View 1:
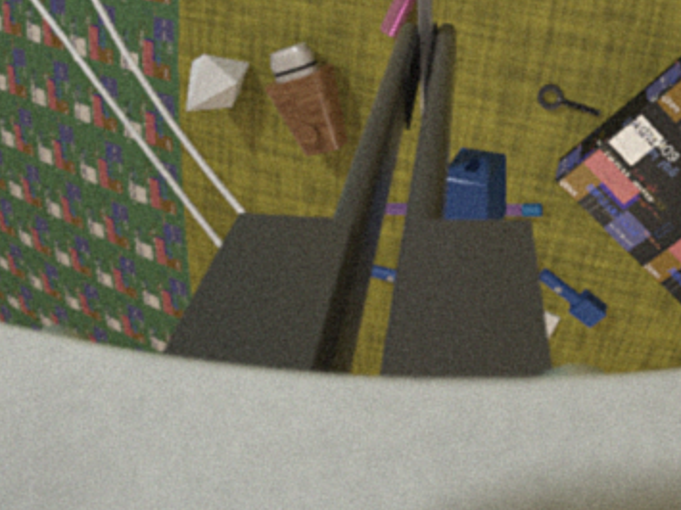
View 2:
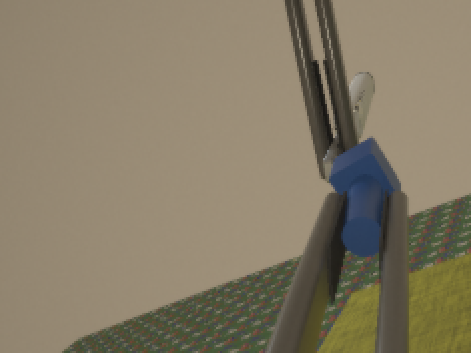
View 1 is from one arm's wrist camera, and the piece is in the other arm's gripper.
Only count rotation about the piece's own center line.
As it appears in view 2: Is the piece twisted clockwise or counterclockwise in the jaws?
counterclockwise

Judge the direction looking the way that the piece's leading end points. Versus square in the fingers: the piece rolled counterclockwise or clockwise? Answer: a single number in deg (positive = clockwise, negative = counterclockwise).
-28.5

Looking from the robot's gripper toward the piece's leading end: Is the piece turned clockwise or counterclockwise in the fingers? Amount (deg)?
counterclockwise, 28.5 degrees

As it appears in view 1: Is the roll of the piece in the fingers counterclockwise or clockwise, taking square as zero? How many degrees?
clockwise, 28.5 degrees
